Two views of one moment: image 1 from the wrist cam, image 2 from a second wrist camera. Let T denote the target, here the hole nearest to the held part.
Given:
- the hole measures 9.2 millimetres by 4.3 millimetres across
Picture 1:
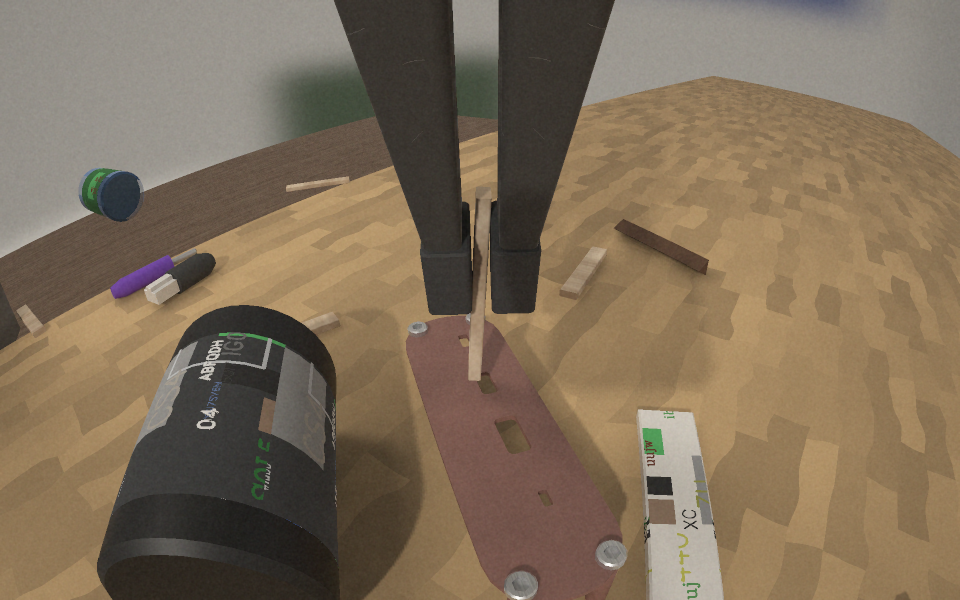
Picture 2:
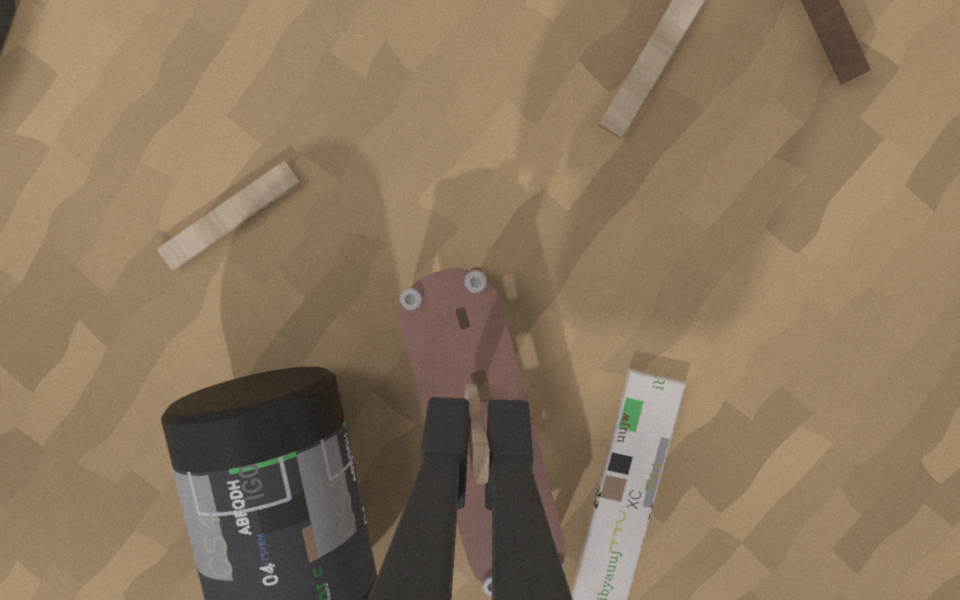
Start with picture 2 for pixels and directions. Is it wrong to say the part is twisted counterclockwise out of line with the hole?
Yes

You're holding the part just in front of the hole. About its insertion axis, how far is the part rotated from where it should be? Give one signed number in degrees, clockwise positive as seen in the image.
+17.1°

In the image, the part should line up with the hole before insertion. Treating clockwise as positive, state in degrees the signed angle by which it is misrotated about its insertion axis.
+17.1°

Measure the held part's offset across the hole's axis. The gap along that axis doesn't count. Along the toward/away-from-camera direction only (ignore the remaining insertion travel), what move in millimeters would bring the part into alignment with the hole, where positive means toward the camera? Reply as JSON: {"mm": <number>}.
{"mm": 2.1}

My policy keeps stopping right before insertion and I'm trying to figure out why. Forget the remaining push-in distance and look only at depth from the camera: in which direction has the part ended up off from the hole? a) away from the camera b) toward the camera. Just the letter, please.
a

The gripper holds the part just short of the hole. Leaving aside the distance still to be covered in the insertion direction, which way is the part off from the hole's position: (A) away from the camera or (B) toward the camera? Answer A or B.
A

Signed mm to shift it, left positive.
-3.0 mm

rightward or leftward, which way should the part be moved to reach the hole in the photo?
rightward

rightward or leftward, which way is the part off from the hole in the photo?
leftward

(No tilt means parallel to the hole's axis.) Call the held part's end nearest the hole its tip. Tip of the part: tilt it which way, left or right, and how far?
3.7° to the right

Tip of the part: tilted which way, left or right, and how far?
3.7° to the left

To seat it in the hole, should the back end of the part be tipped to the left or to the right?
left
